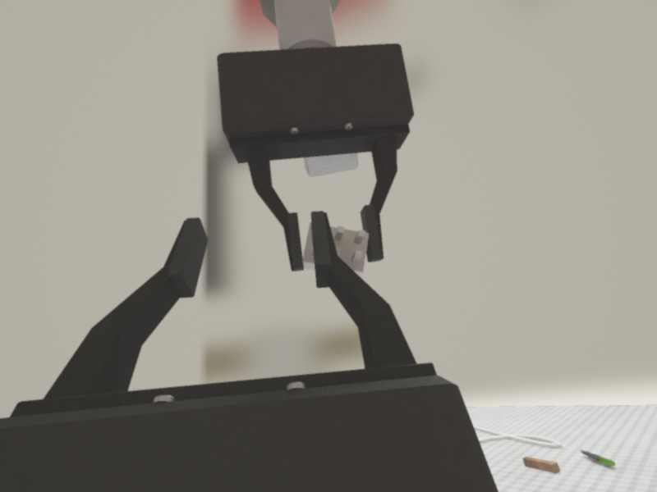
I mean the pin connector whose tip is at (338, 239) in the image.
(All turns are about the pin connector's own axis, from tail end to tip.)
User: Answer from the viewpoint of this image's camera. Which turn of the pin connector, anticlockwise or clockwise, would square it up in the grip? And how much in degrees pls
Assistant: Anticlockwise, 17.3°
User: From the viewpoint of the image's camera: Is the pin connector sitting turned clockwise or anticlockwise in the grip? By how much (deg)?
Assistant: Clockwise, 17.3°
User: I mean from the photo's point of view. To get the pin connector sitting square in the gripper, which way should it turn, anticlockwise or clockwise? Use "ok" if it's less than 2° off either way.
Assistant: Anticlockwise
